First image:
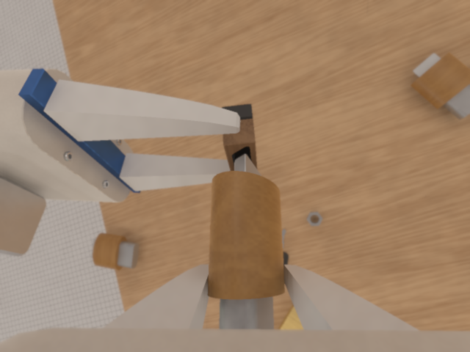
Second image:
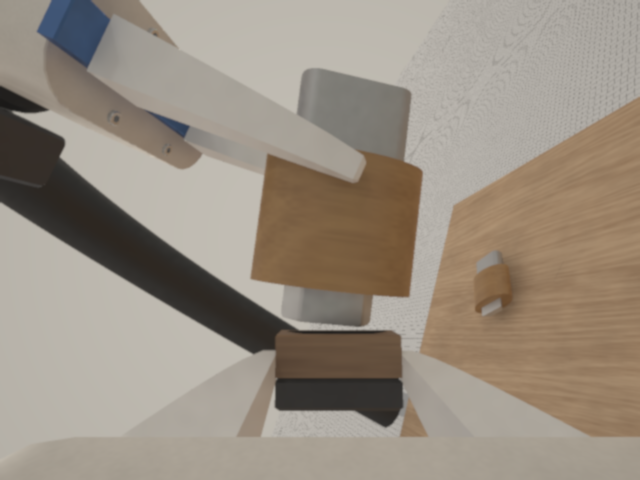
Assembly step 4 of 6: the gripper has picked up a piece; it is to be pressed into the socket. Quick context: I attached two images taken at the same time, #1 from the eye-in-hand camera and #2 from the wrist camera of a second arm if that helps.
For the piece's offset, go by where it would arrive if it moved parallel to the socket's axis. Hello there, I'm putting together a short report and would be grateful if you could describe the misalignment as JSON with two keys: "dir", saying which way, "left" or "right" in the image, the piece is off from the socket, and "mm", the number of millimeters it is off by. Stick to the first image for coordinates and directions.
{"dir": "right", "mm": 3}

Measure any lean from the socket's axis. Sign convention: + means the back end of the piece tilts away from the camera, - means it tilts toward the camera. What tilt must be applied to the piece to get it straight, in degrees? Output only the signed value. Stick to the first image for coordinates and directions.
-7

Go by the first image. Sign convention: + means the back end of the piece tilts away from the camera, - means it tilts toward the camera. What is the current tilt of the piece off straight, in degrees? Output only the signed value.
+7

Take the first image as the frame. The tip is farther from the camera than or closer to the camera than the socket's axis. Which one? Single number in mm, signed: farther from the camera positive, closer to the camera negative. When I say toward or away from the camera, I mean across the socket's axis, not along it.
-3

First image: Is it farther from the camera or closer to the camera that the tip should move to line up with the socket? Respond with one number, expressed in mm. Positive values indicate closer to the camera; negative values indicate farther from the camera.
-3

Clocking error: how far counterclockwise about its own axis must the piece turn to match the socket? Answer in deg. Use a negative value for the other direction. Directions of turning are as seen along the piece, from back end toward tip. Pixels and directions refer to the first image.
-12

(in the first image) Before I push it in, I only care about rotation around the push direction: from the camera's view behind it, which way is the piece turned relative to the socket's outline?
Counterclockwise

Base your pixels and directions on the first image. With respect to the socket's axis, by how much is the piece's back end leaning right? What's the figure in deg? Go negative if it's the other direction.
-4

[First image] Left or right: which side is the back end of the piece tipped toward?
Left
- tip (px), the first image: (248, 166)
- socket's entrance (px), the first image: (242, 165)
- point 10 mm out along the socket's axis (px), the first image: (244, 182)
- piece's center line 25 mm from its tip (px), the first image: (248, 216)
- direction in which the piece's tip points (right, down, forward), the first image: [0.01, -0.95, 0.33]
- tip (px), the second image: (328, 322)
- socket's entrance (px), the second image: (337, 332)
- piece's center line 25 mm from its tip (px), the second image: (336, 252)
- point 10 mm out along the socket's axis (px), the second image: (337, 302)
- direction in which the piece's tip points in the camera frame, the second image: [-0.12, 0.99, -0.06]
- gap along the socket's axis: 3 mm
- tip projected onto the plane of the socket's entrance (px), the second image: (328, 331)
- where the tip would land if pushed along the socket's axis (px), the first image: (247, 161)
